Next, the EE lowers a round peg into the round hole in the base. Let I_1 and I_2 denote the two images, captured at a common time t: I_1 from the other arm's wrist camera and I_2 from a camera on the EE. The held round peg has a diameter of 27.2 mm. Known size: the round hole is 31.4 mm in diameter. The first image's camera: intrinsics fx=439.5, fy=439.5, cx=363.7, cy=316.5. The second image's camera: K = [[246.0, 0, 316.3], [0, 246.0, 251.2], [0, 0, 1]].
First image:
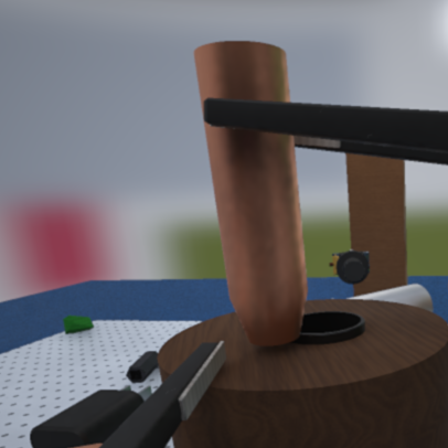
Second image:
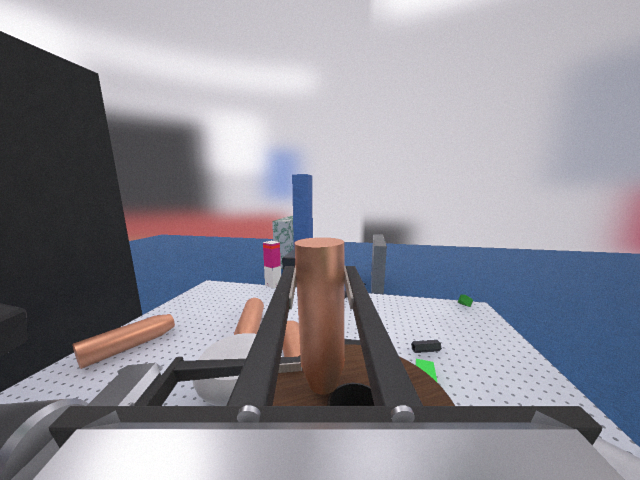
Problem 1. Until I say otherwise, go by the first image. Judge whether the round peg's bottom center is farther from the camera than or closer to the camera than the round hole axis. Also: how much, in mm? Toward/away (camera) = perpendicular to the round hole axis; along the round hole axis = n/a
16 mm closer
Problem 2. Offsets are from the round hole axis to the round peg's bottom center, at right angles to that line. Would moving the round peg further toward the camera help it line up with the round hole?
No
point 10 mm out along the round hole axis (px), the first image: [320, 297]
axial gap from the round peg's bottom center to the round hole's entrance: 0 mm
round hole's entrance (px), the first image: [322, 321]
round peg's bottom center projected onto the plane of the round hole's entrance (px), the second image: [323, 383]
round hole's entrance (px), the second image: [357, 404]
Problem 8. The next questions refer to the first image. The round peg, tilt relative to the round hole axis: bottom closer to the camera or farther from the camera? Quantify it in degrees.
2° farther
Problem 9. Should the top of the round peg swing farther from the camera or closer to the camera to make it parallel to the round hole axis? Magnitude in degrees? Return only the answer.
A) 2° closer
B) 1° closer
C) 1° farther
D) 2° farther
D
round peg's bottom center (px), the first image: [274, 337]
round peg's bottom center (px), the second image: [323, 383]
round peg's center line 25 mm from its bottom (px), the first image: [266, 269]
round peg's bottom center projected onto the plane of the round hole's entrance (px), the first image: [274, 338]
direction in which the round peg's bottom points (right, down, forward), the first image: [0.05, 0.95, 0.29]
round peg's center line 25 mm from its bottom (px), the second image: [322, 348]
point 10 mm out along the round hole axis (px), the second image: [358, 390]
